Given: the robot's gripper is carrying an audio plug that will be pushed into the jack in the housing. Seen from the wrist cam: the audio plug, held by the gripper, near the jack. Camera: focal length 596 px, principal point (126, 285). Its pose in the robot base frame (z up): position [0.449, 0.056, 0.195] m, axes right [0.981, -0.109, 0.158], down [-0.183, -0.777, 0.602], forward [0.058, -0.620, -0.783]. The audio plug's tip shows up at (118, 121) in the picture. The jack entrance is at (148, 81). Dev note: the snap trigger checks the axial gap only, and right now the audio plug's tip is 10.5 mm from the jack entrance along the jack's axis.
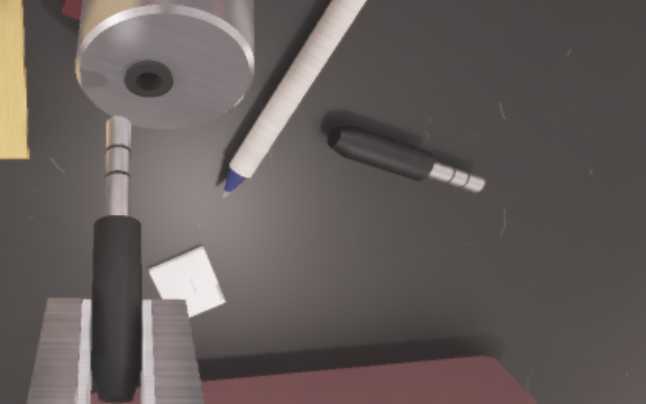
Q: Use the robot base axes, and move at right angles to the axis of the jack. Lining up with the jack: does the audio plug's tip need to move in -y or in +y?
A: +y
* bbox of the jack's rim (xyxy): [135, 72, 162, 90]
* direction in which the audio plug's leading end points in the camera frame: [0.00, -0.94, 0.35]
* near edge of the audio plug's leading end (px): (118, 115)
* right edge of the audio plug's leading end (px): (127, 121)
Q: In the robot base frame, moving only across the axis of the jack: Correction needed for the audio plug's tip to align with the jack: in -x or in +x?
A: +x
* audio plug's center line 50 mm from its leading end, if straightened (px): (103, 303)
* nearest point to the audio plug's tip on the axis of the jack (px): (146, 115)
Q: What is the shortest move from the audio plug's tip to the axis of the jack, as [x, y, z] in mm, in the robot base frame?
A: [7.0, 1.6, 3.1]
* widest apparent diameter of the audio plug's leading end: 17 px
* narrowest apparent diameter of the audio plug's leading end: 10 px
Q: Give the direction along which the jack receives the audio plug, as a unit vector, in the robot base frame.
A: [0.25, 0.50, -0.83]
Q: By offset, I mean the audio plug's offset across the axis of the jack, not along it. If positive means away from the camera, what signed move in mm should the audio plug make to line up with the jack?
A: -3.4 mm
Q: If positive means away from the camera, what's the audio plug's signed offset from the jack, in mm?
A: +3.4 mm
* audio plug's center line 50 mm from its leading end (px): (116, 304)
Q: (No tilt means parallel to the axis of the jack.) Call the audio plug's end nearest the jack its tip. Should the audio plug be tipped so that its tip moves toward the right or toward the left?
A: Its tip should move toward the right.
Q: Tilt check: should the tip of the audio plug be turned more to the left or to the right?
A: right
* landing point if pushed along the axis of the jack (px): (121, 88)
